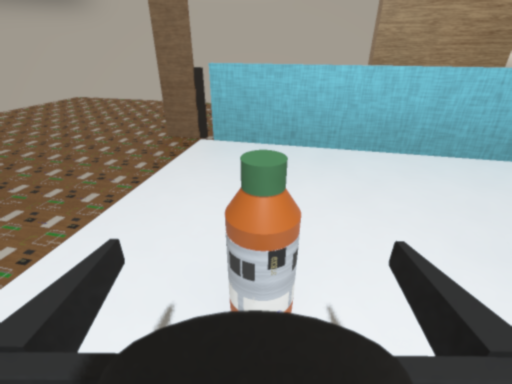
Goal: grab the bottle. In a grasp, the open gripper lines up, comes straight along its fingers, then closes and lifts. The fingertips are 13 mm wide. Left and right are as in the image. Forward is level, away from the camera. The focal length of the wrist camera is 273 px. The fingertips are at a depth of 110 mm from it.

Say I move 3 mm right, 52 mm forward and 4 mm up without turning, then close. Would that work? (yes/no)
no
